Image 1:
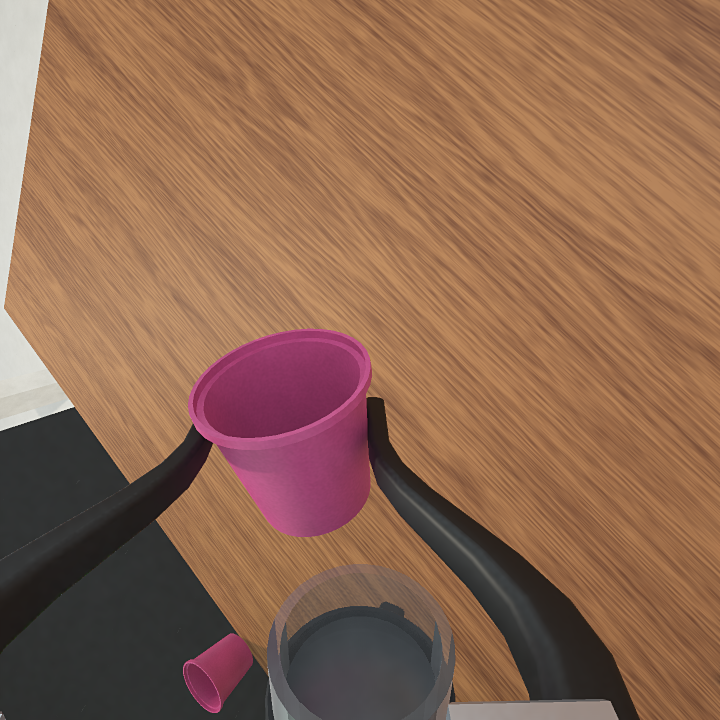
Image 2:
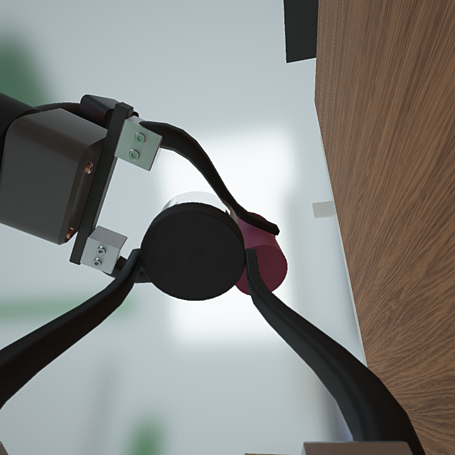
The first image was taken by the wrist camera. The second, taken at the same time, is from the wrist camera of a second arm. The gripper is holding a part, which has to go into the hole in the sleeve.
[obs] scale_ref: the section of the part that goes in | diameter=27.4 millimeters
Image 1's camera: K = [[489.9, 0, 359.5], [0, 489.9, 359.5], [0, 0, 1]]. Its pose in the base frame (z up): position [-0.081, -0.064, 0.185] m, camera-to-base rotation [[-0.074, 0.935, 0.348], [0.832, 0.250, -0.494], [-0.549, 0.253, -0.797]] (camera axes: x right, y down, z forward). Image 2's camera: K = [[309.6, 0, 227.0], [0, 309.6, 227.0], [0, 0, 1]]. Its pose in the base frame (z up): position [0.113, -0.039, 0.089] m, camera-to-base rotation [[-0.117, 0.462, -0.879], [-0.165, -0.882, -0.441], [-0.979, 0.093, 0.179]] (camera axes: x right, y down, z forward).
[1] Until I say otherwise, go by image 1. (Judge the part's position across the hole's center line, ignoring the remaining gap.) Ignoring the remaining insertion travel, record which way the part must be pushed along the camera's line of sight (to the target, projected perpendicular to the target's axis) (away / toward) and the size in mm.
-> Toward, 36.2 mm
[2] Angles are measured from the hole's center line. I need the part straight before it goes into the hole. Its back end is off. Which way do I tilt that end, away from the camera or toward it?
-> Away from the camera.
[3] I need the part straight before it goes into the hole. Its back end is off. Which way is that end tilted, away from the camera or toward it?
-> Toward the camera.
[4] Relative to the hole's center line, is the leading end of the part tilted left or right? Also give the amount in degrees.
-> 10.7° right
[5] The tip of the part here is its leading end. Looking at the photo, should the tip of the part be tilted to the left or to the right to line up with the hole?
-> To the left.
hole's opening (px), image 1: [361, 639]
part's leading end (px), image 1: [316, 489]
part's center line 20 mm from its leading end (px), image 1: [296, 429]
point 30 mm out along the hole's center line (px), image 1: [363, 517]
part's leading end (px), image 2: [260, 271]
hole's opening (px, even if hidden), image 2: [198, 229]
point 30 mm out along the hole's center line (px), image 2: [203, 203]
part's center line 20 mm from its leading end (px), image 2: [249, 253]
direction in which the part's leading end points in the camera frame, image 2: [0.19, 0.34, -0.92]
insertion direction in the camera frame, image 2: [0.00, 0.45, -0.89]
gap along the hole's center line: 4.9 mm
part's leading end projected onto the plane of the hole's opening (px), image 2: [261, 277]
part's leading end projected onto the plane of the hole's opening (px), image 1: [316, 504]
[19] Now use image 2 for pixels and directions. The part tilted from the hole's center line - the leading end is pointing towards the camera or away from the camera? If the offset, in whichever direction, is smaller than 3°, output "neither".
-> towards
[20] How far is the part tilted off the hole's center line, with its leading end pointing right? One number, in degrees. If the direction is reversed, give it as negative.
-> +11.3
